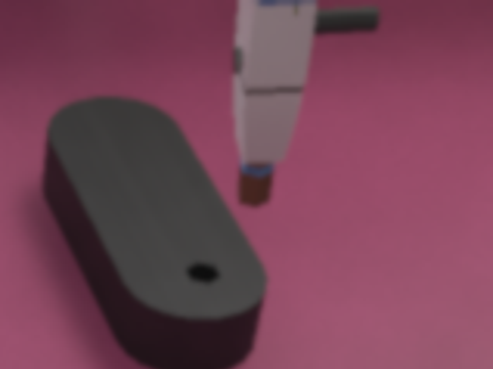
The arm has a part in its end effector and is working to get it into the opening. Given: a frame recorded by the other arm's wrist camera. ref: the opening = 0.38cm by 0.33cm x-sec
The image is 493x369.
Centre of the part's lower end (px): (253, 198)
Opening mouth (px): (203, 273)
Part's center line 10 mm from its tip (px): (264, 107)
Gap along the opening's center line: 11.6 mm
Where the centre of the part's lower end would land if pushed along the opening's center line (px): (233, 295)
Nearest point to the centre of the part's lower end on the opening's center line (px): (221, 175)
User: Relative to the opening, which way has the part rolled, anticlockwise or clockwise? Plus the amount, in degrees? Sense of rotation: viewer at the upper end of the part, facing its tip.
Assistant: Hard to tell from this view: probably between 33 degrees clockwise and 3 degrees anticlockwise. A closer look or another angle would help.
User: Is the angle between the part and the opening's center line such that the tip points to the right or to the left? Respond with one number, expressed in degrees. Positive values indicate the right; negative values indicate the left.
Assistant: 4
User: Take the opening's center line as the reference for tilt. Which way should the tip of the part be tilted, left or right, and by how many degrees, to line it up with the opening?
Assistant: Left, 4 degrees
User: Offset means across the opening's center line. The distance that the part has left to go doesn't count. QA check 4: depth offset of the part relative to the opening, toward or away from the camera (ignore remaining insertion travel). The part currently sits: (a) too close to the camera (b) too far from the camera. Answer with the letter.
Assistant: a
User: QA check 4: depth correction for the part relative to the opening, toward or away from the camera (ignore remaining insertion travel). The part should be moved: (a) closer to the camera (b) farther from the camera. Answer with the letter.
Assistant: b
